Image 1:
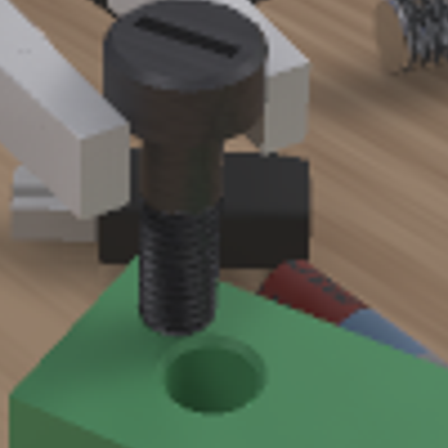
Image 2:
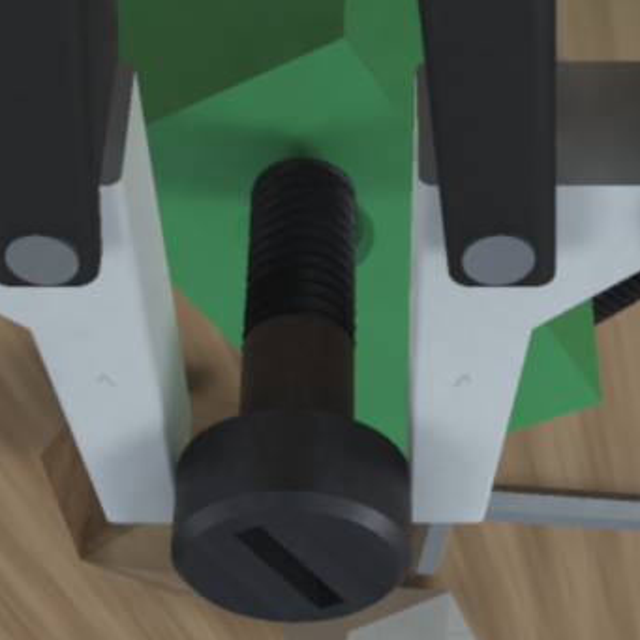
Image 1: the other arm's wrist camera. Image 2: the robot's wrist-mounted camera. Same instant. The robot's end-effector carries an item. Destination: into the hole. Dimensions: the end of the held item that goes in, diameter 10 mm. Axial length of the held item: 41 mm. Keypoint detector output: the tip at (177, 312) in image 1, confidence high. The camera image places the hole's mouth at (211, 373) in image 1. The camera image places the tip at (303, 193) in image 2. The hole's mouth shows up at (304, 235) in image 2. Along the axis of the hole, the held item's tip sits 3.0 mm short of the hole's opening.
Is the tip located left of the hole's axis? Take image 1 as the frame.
Yes
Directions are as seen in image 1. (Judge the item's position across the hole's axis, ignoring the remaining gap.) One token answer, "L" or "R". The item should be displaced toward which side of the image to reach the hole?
R
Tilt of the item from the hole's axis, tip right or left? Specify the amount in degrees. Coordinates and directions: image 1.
0 degrees
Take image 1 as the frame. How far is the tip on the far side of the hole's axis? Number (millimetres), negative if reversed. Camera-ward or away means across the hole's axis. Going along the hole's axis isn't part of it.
7.4
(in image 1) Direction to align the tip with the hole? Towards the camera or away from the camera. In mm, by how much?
7.4 mm towards
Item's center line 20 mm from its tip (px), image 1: (181, 182)
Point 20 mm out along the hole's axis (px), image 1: (217, 243)
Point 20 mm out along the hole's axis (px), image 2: (299, 396)
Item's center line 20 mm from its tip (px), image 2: (298, 362)
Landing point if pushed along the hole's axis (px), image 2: (304, 170)
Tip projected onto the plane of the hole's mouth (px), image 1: (176, 330)
